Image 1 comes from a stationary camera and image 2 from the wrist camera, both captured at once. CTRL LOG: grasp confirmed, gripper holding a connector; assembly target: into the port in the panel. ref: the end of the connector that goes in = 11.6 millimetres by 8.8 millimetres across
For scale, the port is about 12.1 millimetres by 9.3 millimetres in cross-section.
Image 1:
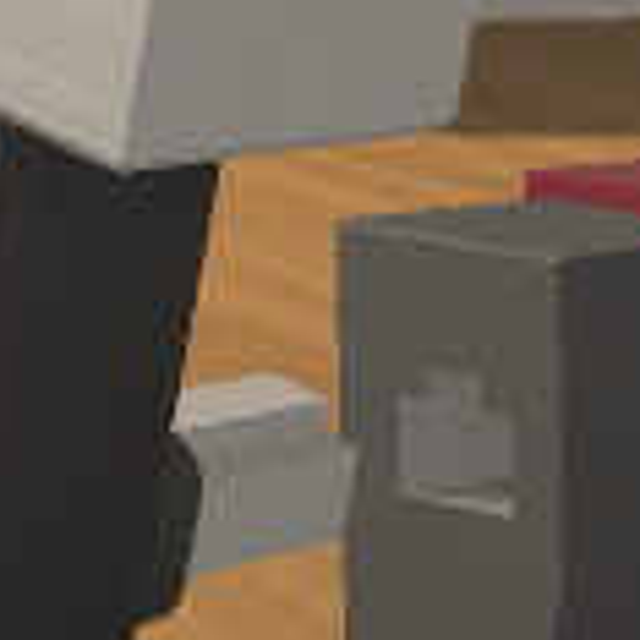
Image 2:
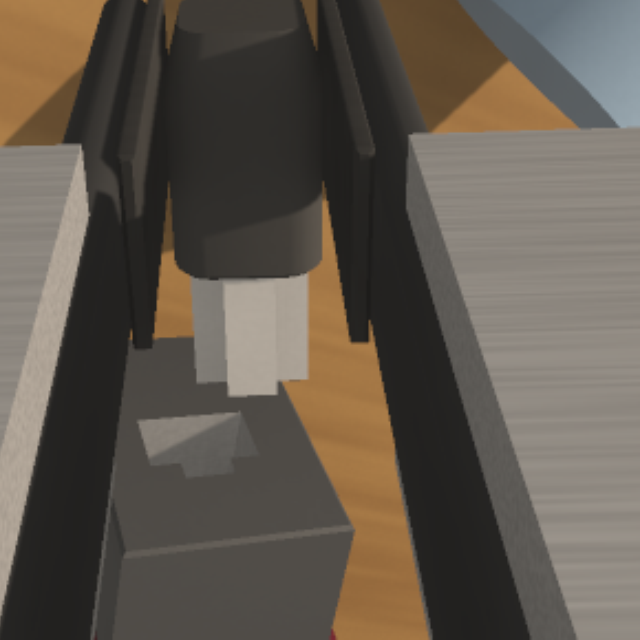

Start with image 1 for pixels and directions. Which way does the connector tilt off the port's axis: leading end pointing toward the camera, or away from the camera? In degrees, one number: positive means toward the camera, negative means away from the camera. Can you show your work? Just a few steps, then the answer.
Leading end at (288, 461)
10 mm back along its center line: (175, 486)
If it were straight, that would be at (157, 481)
The difference has a component of 14.8 px toward the camera
At about 9.21 px/mm, that's 14.8 / 9.21 = 1.6 mm
Its tail end leans asin(1.6 / 10) = 9° that way, so its leading end points away from the camera
Answer: -9

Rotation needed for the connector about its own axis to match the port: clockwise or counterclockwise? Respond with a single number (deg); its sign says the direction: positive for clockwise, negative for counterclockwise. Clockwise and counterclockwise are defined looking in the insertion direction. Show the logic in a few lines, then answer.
Across its leading end, its midline runs from (276, 521) to (299, 401)
Matched to the port, that would run from (290, 526) to (286, 396)
So it's rolled about 16° clockwise
Answer: -16

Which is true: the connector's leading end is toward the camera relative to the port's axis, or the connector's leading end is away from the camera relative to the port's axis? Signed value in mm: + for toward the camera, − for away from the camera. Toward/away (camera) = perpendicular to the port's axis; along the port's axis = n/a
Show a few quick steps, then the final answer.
Image 1: leading end at (288, 461), port at (455, 455)
Image 2: leading end at (251, 362), port at (197, 437)
Let g be the gap along the axis, d the offset away from image 1's camera, and s the offset downward in image 1
s ≈ -1.3 mm
In image 1 it looks 10.7 mm out along the axis: 0.79 g + 0.61 d = 10.7
In image 2 it looks 4.5 mm across the axis (right is positive): 0.83 d - 0.55 s = 4.5
Solving: g = 10.0 mm, d = 4.6 mm
Answer: -4.6
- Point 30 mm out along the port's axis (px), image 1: (63, 517)
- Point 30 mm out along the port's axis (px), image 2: (233, 198)
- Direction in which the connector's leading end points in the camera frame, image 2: [0.04, 0.90, 0.43]
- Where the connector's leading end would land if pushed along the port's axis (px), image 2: (239, 435)
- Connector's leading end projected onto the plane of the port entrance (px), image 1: (410, 442)

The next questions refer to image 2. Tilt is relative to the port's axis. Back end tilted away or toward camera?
toward

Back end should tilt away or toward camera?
away

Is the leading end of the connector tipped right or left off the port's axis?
Right

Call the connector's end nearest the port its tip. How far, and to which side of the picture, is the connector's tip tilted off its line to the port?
9° to the right
